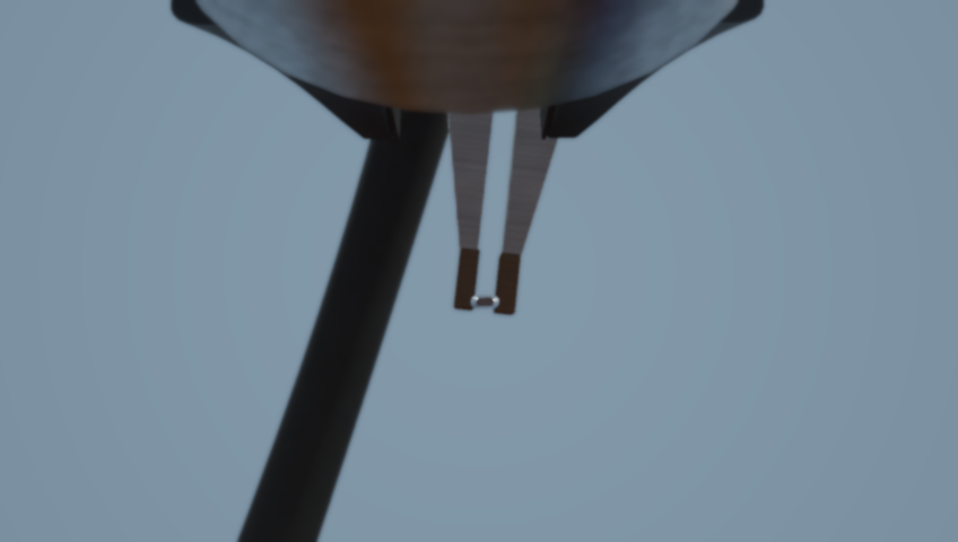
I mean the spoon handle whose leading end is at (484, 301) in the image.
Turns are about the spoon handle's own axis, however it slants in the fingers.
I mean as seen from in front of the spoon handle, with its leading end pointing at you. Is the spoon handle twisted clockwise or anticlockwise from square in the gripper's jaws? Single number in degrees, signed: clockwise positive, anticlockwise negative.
-8

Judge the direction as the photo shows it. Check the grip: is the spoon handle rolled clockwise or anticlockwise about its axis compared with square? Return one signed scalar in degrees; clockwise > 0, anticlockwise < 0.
-8

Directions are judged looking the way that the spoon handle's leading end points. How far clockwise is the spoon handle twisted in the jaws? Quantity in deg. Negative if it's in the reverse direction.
8
